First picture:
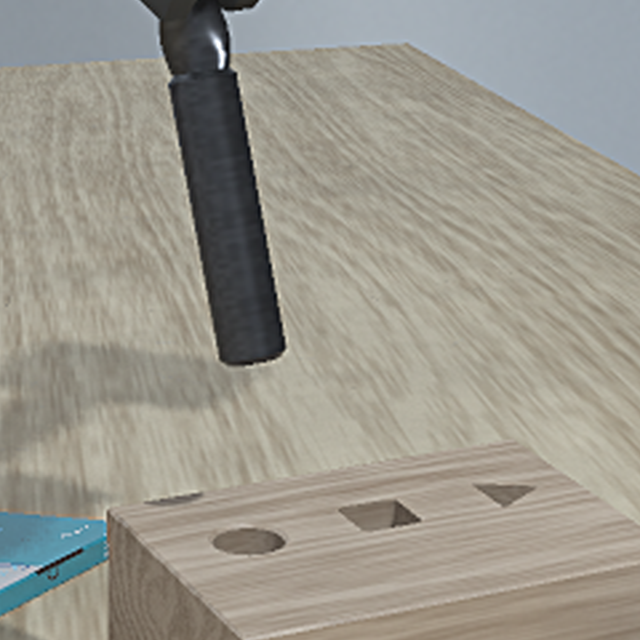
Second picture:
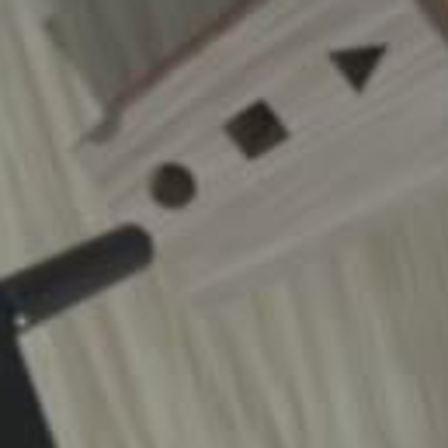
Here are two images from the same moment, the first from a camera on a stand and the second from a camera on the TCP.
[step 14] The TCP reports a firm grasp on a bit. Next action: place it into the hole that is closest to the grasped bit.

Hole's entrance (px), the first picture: [248, 538]
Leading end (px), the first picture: [254, 361]
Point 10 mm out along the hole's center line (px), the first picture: [249, 479]
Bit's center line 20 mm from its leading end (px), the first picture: [230, 232]
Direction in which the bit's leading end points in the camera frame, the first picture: [0.17, 0.98, 0.14]
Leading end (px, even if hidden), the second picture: [134, 246]
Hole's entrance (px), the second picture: [170, 186]
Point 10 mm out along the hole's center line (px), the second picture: [158, 204]
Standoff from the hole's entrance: 29.9 mm
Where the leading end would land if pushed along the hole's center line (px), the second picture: [174, 188]
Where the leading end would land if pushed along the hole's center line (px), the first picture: [252, 540]
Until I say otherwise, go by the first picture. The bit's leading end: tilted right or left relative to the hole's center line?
Right
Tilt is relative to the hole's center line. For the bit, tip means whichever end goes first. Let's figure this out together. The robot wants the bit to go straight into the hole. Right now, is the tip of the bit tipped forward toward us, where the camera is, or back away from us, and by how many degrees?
Forward toward us, 12.8 degrees.
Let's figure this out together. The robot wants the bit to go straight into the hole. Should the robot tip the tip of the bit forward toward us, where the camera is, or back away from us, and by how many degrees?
Back away from us, 12.8 degrees.
